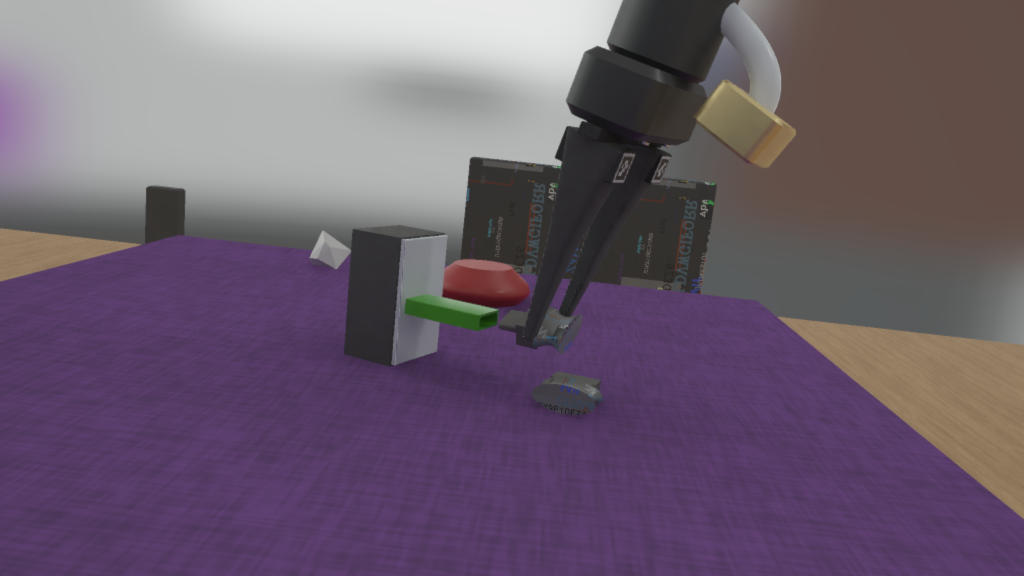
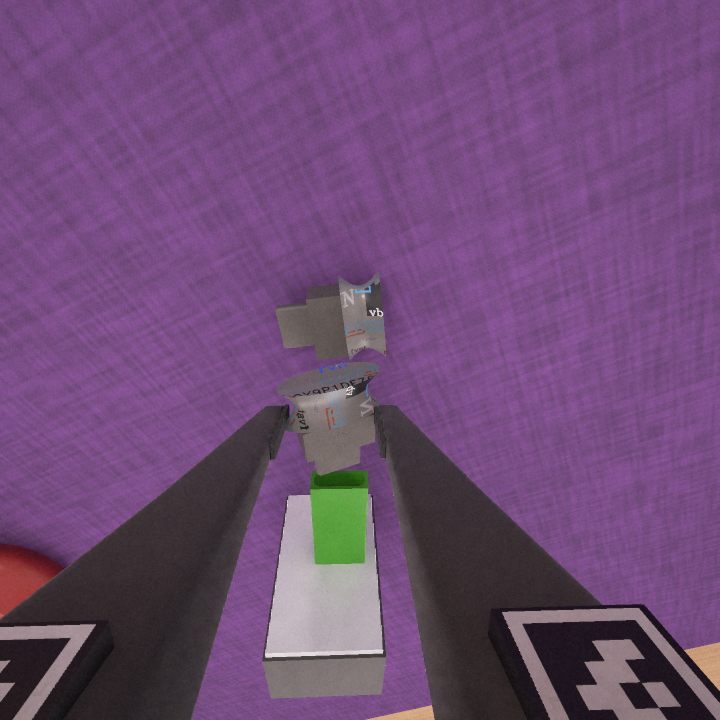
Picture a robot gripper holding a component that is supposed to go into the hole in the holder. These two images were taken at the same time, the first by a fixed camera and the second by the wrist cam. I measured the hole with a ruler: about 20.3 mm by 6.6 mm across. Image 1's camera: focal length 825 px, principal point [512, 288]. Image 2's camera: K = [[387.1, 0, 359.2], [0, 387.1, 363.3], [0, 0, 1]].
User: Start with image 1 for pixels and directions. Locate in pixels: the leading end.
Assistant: [505, 319]

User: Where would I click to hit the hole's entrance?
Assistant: [488, 320]

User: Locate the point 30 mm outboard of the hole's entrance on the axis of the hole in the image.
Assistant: [534, 330]

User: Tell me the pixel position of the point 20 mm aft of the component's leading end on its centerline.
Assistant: [537, 326]

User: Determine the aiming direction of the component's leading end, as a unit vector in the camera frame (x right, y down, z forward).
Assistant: [-0.90, -0.18, 0.39]

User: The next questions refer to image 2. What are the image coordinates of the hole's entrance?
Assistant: [339, 479]

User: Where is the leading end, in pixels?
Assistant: [338, 465]

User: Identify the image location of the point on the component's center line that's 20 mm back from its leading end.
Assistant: [334, 425]

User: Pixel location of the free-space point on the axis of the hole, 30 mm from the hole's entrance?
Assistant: [338, 421]

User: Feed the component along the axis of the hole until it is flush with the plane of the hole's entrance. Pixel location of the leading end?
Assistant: [338, 485]

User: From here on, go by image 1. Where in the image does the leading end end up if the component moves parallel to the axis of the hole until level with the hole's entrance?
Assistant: [489, 315]

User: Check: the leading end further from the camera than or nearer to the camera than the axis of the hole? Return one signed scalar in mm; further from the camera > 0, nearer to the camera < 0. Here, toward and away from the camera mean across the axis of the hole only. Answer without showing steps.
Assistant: -0.5

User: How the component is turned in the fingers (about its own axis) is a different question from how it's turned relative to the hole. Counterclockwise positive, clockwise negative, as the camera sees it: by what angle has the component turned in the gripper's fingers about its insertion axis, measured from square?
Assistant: 19°

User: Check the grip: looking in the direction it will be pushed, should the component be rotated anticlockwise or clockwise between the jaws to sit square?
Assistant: It should be rotated clockwise between the jaws.

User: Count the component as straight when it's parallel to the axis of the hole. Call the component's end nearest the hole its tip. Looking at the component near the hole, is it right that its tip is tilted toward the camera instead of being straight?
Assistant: Yes

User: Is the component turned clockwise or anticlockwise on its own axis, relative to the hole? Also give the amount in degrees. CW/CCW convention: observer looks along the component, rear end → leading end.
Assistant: 19° anticlockwise

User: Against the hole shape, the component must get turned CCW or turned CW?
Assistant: CW

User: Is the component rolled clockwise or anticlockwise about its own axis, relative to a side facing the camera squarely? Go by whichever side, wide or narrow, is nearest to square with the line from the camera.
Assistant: anticlockwise

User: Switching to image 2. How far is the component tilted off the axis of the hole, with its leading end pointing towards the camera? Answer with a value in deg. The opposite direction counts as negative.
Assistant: +1
